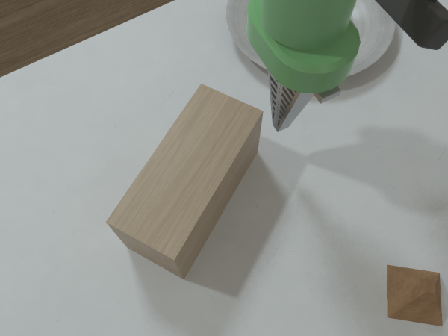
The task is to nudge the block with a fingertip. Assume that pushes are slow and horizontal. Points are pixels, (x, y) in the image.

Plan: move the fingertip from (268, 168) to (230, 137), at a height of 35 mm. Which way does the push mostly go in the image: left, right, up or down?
left

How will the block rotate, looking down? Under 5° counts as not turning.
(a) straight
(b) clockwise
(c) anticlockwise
c
